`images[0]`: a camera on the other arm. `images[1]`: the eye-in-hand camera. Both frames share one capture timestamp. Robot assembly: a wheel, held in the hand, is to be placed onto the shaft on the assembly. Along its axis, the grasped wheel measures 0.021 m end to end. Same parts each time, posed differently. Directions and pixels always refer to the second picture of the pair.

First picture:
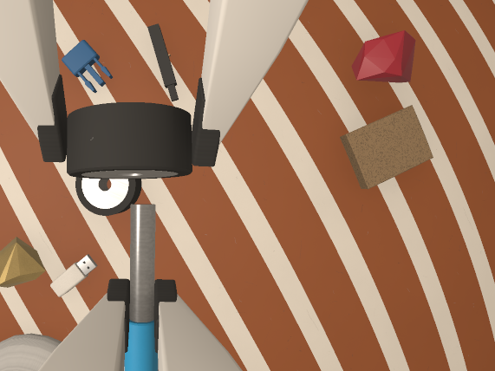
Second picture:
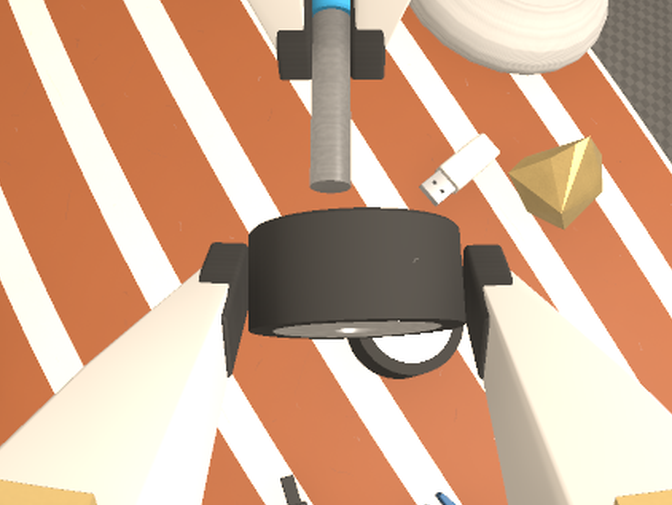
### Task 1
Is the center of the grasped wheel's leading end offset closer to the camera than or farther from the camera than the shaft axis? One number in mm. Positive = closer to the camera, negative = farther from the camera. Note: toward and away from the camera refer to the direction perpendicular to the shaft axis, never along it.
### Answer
0.4

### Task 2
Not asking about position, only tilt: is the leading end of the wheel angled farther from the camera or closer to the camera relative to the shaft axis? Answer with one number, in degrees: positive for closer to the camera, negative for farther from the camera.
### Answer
2

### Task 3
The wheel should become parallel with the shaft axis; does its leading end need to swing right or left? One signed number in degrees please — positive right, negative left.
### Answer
1
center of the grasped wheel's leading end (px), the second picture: [353, 233]
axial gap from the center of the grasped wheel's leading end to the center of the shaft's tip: 10.8 mm

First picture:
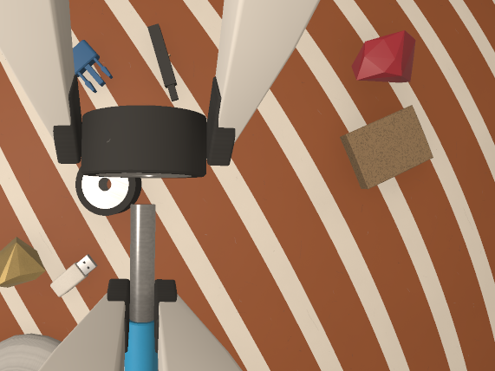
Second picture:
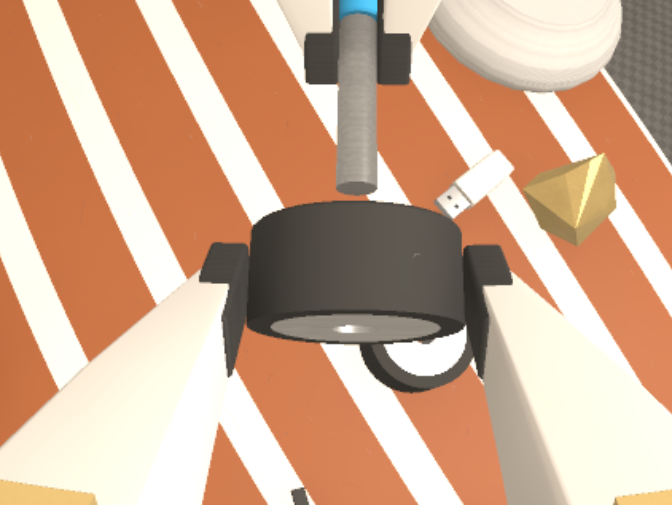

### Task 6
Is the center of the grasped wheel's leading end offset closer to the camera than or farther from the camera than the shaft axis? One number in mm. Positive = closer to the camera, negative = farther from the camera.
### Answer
0.0

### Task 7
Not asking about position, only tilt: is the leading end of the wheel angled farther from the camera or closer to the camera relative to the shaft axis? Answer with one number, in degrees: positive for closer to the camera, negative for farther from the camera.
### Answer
0

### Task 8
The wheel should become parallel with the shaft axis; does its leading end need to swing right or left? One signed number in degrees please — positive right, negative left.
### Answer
0
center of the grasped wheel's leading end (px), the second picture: [356, 233]
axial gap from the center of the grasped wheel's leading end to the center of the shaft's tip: 10.6 mm

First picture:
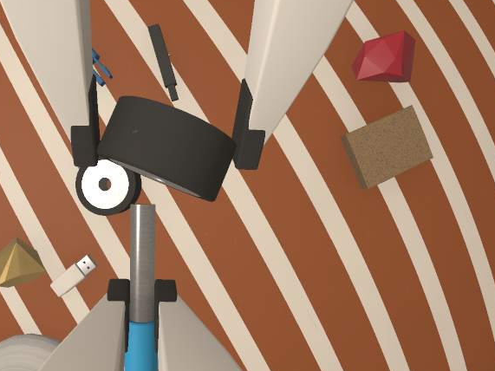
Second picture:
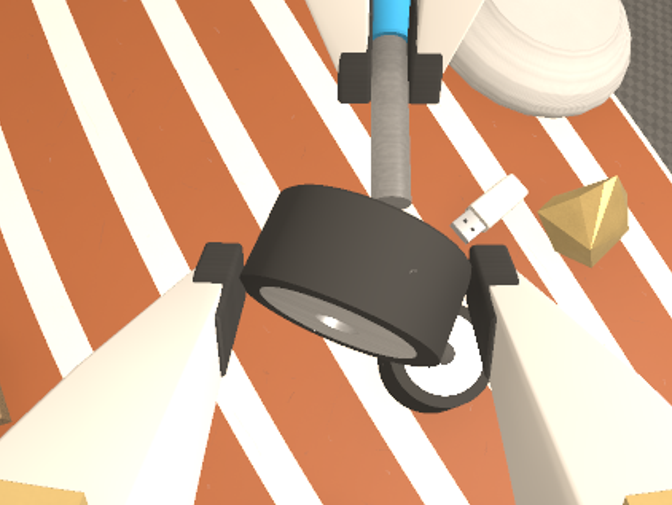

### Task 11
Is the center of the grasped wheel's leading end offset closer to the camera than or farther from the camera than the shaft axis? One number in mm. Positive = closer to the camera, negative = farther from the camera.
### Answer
4.4

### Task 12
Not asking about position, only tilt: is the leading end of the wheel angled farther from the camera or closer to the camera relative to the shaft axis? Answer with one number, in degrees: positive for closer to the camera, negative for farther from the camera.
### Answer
-1

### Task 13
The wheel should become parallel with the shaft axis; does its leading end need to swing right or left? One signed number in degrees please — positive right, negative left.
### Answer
-22
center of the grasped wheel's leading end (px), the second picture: [374, 237]
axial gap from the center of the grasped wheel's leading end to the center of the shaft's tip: 9.6 mm

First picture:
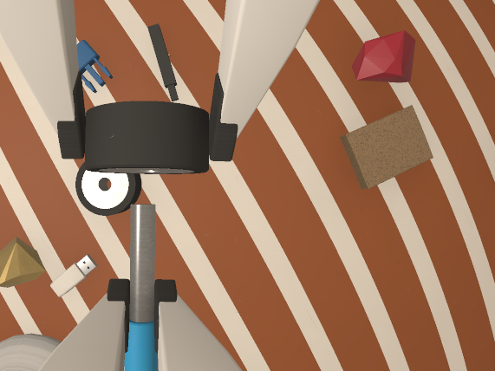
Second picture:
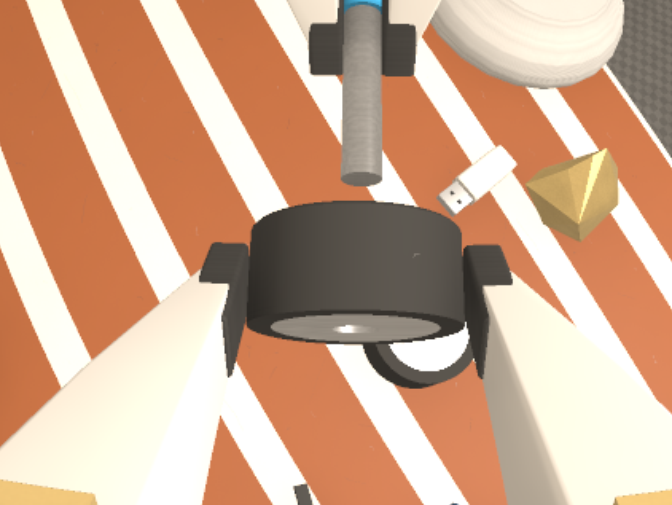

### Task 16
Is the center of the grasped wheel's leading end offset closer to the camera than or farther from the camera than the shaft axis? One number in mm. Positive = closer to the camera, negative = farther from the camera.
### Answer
-1.3

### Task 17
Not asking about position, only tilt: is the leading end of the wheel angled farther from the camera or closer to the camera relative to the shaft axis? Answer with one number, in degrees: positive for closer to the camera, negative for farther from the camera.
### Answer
0

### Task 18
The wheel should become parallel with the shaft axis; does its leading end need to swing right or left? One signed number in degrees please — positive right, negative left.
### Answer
0
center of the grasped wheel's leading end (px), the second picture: [356, 233]
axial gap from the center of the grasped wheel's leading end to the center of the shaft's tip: 12.3 mm

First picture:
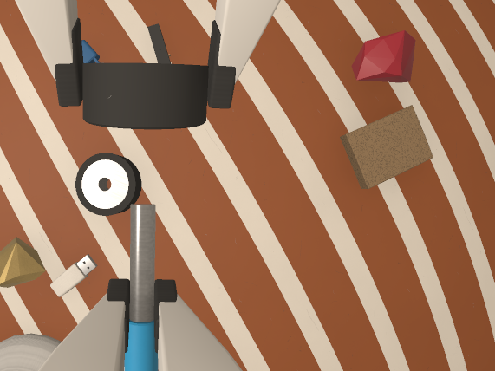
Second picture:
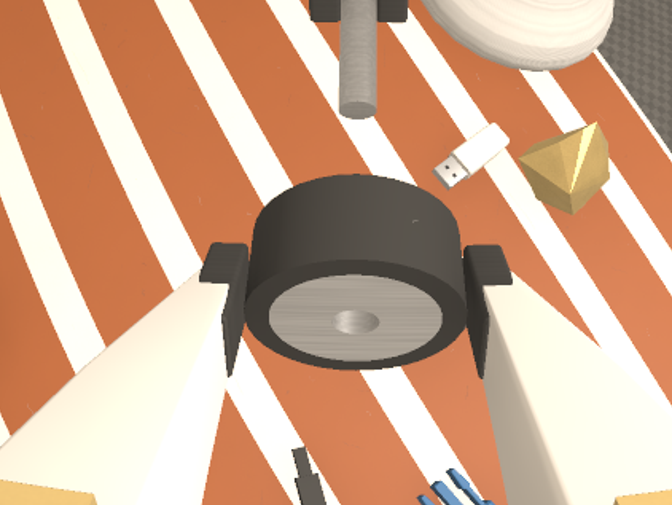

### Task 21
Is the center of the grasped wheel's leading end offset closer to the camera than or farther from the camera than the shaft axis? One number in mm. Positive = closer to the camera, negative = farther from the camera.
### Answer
-1.4

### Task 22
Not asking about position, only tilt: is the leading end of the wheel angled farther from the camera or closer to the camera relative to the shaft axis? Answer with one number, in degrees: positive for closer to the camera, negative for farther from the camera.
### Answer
-19

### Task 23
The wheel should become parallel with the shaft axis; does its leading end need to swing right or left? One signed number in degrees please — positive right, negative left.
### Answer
0
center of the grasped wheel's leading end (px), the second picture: [356, 239]
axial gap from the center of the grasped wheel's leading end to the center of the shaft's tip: 31.7 mm

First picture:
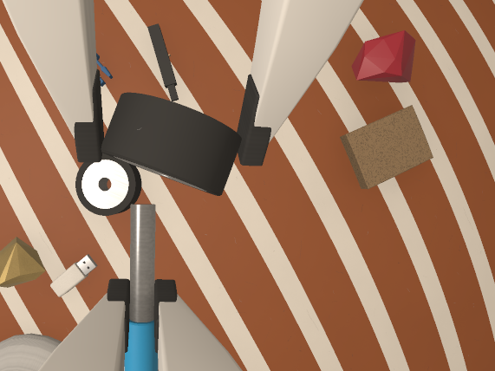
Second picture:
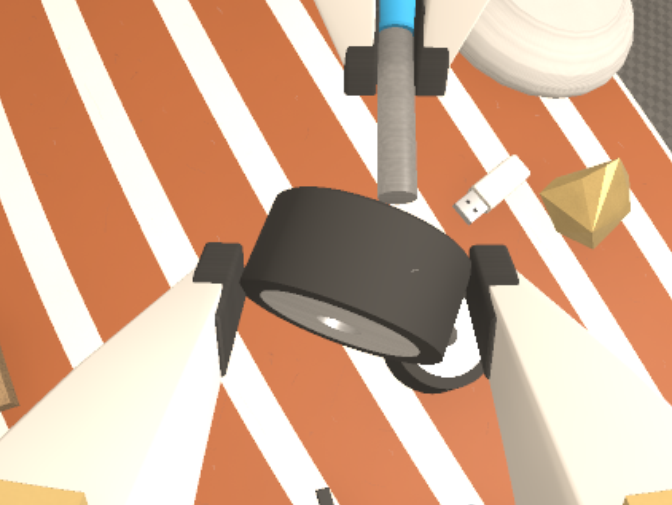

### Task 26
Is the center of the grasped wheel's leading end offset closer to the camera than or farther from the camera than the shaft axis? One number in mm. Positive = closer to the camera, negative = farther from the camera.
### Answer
5.7

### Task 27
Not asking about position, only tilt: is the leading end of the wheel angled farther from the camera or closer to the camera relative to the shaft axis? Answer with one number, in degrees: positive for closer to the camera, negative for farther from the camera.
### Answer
-3

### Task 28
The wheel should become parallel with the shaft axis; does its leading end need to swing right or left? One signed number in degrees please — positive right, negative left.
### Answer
-20
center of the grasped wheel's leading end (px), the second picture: [372, 236]
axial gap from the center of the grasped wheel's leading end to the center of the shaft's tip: 11.0 mm
